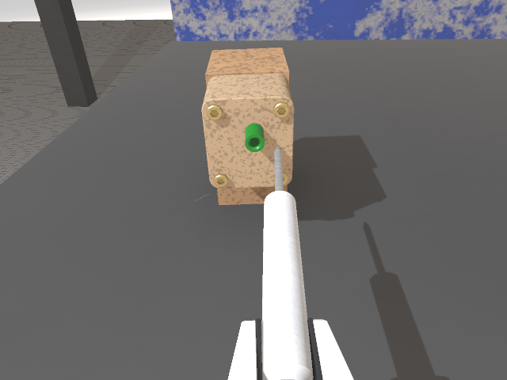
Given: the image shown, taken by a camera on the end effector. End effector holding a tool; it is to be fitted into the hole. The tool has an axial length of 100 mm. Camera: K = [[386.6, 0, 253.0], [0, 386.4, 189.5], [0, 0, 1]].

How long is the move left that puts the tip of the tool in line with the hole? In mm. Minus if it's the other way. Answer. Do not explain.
9.1
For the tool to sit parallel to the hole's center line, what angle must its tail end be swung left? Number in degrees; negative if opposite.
-3
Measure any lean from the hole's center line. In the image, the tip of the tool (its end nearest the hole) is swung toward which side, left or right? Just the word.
right
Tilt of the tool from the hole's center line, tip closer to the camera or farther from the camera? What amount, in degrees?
0°
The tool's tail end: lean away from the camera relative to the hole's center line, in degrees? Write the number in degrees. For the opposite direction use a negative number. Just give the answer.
0
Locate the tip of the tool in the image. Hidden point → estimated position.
(277, 147)
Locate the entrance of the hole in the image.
(254, 143)
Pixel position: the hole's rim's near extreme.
(254, 138)
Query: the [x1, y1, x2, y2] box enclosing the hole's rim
[249, 138, 260, 148]
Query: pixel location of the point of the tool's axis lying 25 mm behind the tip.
(278, 179)
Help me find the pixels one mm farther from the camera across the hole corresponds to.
2.2
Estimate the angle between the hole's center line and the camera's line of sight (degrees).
27
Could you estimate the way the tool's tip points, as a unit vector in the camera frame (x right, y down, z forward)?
[0.03, -0.55, 0.83]
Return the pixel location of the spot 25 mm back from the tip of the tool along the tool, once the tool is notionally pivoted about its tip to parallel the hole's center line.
(282, 180)
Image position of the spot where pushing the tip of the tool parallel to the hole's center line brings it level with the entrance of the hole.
(276, 142)
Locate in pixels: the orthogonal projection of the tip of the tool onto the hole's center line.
(255, 147)
